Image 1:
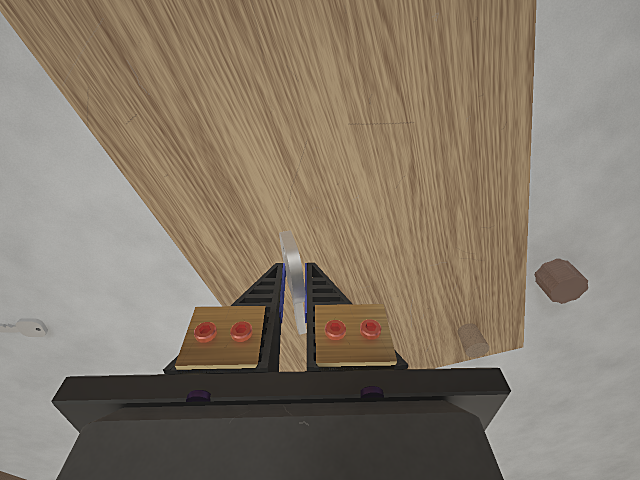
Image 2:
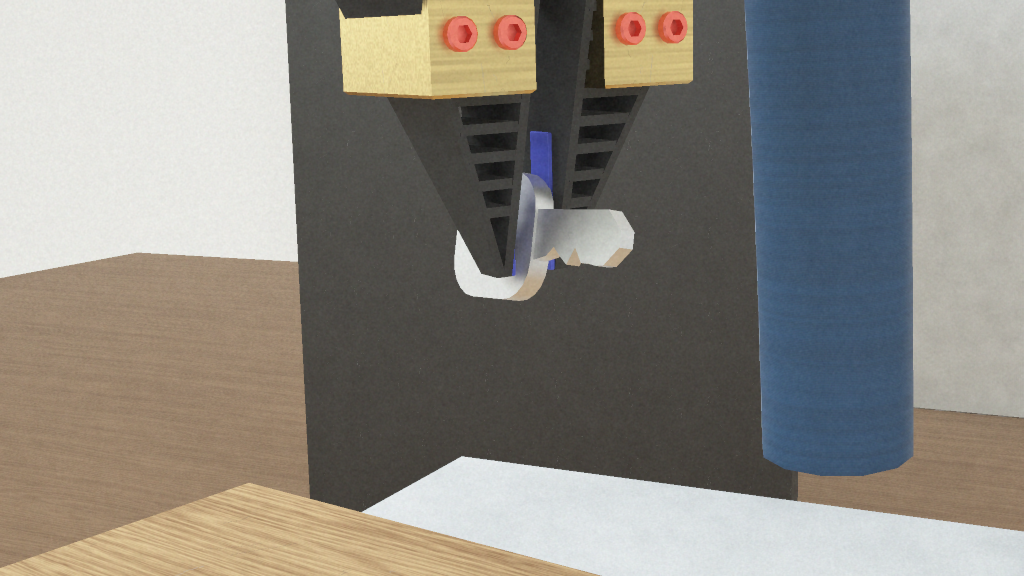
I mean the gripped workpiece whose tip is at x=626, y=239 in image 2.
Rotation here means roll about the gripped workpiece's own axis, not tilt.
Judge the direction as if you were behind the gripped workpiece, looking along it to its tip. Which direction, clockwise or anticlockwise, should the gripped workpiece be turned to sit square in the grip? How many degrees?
Clockwise, 13°

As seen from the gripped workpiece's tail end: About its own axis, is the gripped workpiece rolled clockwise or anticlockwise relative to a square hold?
Anticlockwise
